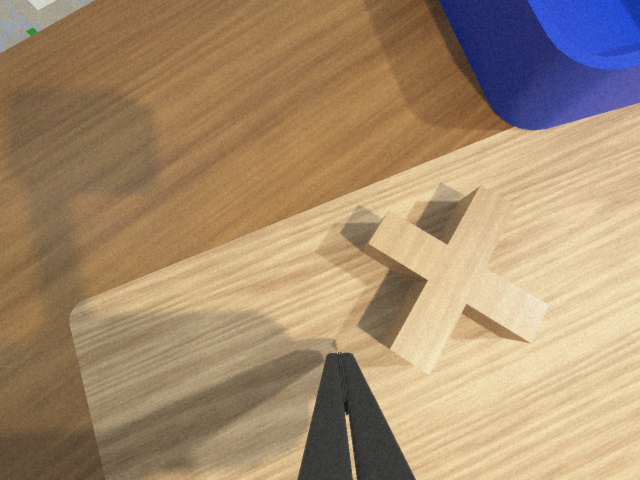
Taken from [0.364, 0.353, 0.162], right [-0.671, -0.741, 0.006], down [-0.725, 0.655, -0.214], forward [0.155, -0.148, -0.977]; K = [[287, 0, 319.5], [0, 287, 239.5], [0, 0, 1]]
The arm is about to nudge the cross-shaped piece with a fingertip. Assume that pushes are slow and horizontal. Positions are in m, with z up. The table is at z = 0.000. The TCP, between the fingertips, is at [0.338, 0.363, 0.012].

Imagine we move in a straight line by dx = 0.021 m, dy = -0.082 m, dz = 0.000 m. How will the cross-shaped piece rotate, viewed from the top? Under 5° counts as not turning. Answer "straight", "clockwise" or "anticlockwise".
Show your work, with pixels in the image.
The push goes from [339, 357] to [423, 220].
In the image, it goes mostly up.
The center of mass is at [446, 275].
The push's line passes left of the center of mass.
Pushing up, left of the center of mass, turns it clockwise.
Answer: clockwise
